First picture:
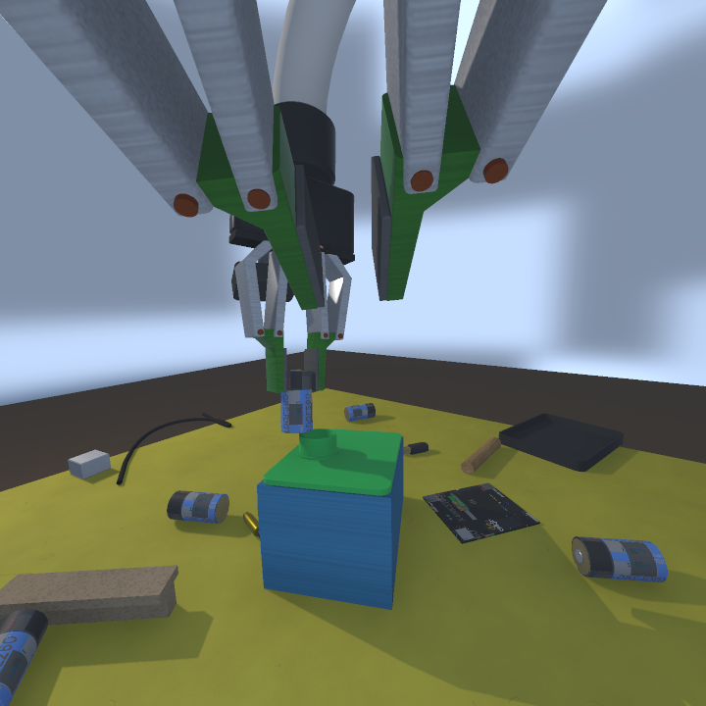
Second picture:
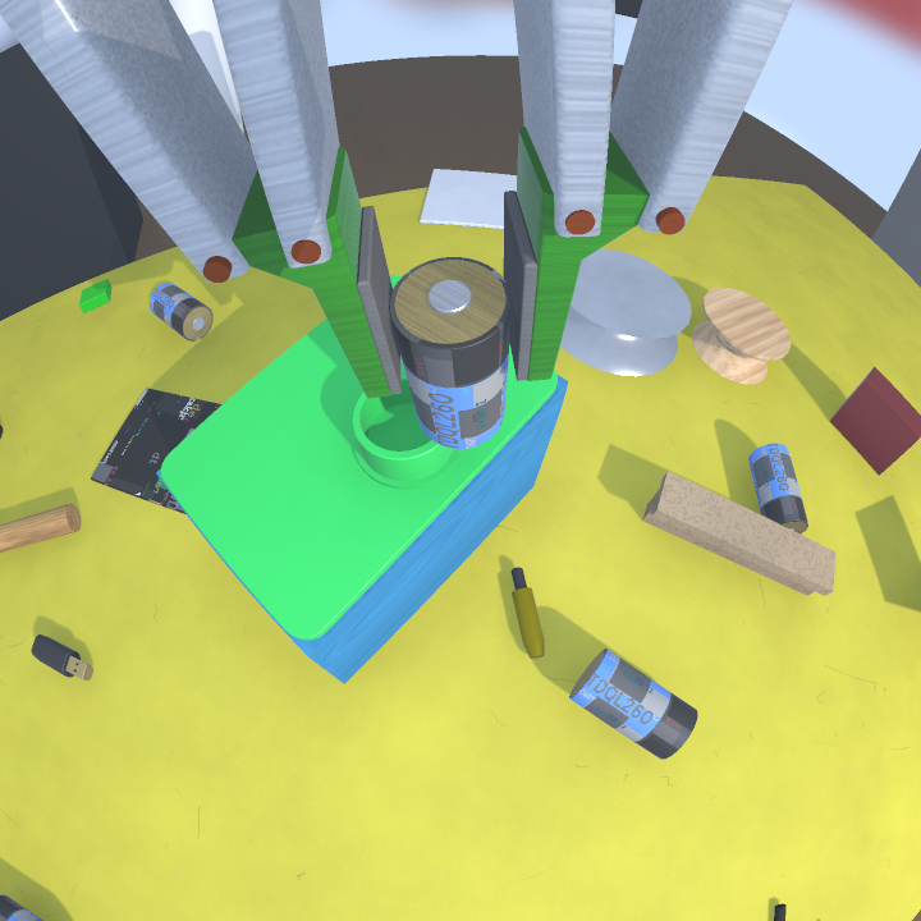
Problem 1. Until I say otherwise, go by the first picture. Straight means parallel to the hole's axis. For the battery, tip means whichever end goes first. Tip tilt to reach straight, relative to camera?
6.4° away from the camera.
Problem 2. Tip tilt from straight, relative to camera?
6.4° toward the camera.
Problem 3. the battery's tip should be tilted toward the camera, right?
no
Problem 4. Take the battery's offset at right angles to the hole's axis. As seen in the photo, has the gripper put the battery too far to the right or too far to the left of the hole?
It has put it too far to the left.
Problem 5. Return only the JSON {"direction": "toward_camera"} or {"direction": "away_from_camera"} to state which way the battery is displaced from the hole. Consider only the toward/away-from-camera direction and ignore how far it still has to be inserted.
{"direction": "toward_camera"}
